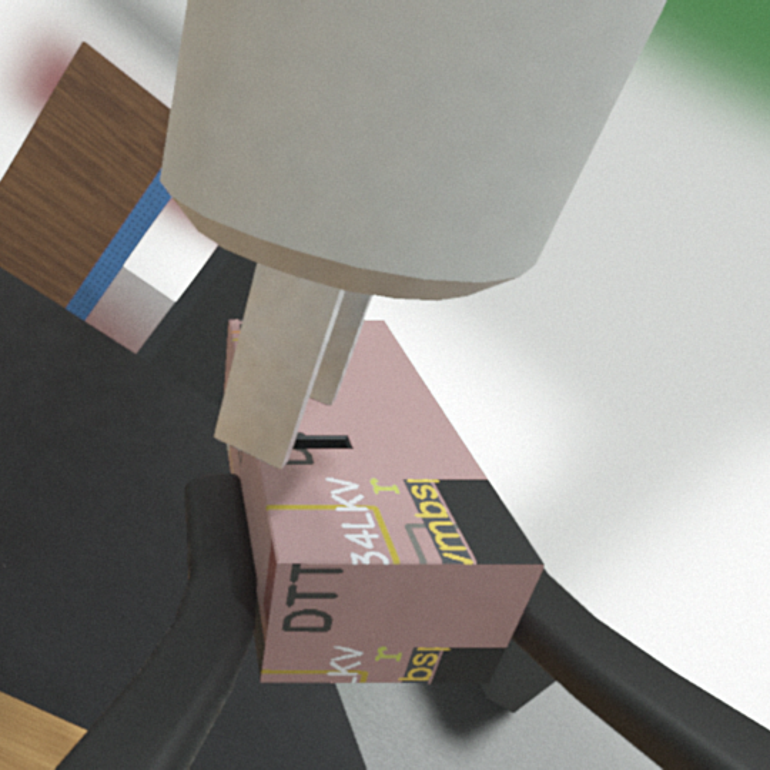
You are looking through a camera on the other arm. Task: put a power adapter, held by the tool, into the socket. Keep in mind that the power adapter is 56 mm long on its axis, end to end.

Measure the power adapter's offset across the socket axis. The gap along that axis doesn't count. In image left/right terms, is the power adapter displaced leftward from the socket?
Yes
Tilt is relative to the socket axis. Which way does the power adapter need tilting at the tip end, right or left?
Right
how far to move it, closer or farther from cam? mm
farther, 21 mm
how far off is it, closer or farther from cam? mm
closer, 21 mm
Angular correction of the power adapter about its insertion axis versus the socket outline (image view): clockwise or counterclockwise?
counterclockwise
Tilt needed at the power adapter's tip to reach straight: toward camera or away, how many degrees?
Away, 3°
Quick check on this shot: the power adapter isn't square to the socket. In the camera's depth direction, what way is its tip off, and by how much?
Toward the camera, 3°
